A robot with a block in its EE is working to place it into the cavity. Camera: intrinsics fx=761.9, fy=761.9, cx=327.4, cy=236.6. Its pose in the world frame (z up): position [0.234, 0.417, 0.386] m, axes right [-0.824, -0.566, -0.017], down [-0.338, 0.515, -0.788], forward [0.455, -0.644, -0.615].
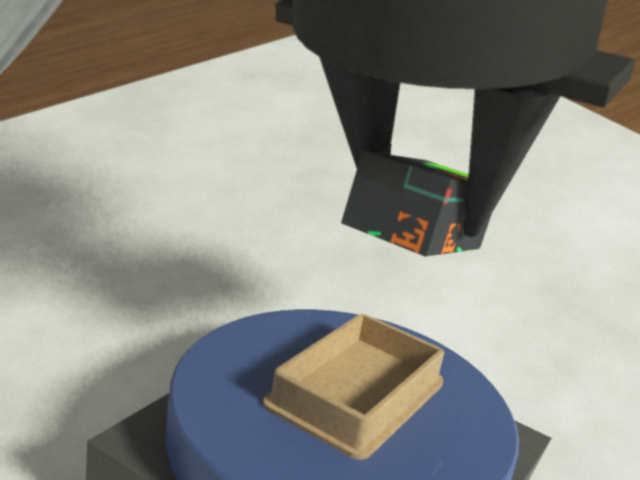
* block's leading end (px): [414, 237]
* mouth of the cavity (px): [364, 359]
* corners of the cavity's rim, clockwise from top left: [280, 370], [363, 315], [439, 350], [364, 415]
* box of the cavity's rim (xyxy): [280, 315, 439, 415]
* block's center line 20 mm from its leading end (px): [433, 177]
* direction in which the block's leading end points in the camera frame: [-0.28, 0.94, 0.19]
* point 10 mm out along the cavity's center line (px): [369, 332]
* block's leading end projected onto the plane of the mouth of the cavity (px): [392, 336]

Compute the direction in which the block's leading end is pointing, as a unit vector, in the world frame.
[0.00, 0.52, -0.85]

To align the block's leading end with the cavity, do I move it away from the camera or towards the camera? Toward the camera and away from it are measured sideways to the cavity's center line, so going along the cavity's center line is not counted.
towards

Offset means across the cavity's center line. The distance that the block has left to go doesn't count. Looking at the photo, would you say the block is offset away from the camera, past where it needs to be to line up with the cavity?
Yes

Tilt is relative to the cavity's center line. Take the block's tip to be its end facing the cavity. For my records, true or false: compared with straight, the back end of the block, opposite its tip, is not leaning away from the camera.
False

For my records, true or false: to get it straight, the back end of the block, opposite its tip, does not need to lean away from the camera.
True

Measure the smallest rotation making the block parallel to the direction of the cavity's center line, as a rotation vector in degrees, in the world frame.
[-14, 0, 0]

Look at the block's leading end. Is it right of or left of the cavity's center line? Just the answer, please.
right

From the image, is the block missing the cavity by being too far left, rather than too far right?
No

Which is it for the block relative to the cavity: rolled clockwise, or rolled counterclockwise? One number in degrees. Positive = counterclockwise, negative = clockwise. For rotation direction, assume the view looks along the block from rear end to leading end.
0

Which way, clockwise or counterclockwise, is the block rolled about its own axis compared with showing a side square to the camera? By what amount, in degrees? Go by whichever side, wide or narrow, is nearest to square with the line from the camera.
clockwise, 21°

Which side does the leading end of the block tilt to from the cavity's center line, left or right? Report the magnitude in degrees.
left, 5°

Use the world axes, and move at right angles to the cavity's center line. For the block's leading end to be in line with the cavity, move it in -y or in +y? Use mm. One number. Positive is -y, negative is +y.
-19.2
